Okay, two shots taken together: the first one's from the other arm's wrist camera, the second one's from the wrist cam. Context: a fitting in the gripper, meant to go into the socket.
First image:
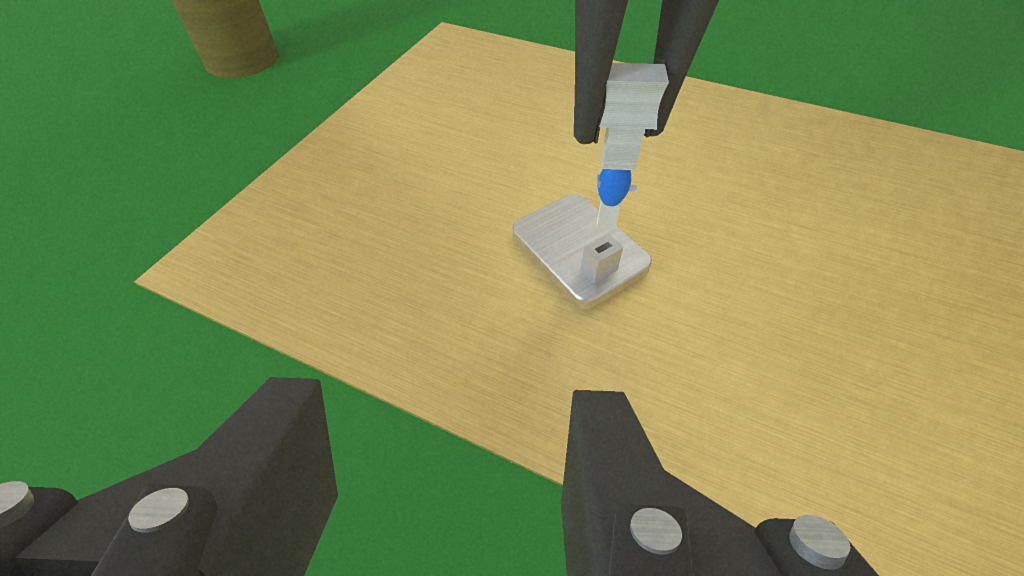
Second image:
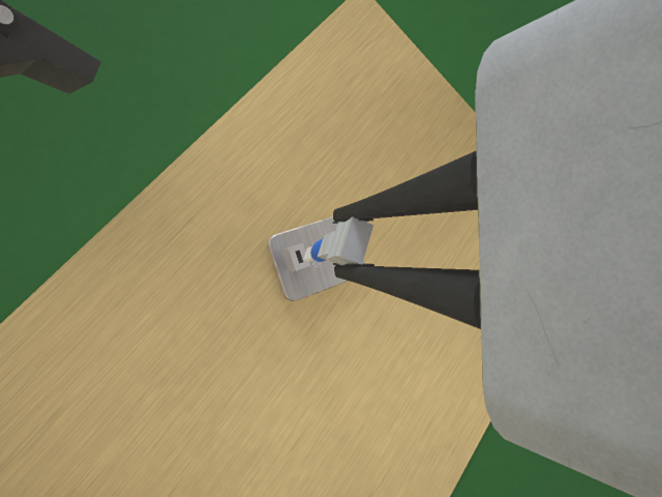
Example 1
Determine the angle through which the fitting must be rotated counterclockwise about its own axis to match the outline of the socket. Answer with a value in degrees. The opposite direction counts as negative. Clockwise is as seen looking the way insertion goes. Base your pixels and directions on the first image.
39
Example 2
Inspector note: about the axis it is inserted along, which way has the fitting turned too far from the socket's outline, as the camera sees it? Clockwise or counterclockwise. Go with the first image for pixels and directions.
clockwise
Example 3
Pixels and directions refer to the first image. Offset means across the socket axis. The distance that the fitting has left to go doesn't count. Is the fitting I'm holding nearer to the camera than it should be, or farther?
It's farther than it should be.
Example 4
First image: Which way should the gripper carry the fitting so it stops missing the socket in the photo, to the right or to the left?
It should carry it to the right.
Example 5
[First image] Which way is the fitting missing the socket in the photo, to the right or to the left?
It's missing it to the left.
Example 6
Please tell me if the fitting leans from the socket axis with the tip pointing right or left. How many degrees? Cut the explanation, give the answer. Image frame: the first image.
0°
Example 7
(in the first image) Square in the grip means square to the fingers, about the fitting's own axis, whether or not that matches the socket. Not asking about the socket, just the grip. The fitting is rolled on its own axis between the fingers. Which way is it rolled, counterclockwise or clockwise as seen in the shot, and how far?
Clockwise, 23°
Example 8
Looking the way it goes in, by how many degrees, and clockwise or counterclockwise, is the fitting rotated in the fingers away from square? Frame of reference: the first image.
It's rotated 23° clockwise away from square.
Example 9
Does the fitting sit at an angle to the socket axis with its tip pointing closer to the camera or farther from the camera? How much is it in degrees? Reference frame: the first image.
0°
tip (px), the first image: (605, 227)
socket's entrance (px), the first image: (603, 247)
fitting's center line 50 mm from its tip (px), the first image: (629, 106)
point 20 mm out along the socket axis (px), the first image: (611, 209)
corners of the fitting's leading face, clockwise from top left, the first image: (596, 224), (614, 225), (614, 230), (596, 229)
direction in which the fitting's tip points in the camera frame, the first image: [0.01, 0.62, 0.79]
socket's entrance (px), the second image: (299, 256)
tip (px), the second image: (307, 254)
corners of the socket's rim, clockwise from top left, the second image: (294, 251), (299, 249), (303, 262), (299, 263)
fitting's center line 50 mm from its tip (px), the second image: (346, 243)
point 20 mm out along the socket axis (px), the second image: (311, 253)
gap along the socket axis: 9.9 mm
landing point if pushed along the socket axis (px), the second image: (301, 256)
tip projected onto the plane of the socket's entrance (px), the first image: (602, 245)
